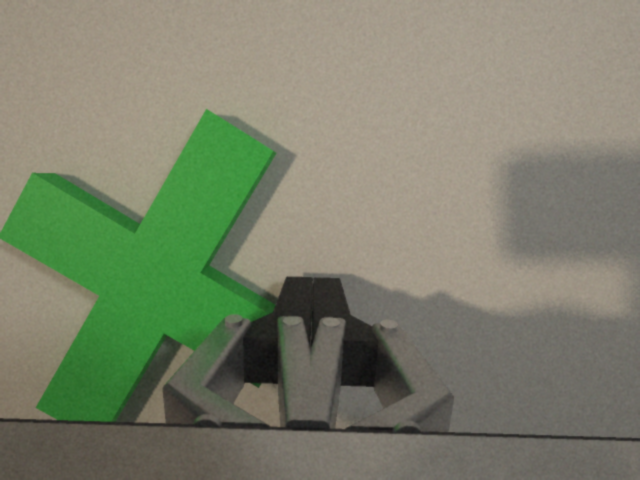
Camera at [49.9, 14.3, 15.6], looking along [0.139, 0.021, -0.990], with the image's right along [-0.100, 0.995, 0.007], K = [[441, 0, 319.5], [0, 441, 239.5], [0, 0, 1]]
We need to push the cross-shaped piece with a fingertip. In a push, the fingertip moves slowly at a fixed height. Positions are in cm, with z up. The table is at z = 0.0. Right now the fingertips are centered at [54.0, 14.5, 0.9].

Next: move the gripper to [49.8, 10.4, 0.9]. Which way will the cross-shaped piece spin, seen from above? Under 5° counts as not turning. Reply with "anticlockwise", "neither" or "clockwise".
anticlockwise

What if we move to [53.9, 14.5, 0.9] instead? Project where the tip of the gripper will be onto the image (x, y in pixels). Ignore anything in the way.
[312, 293]
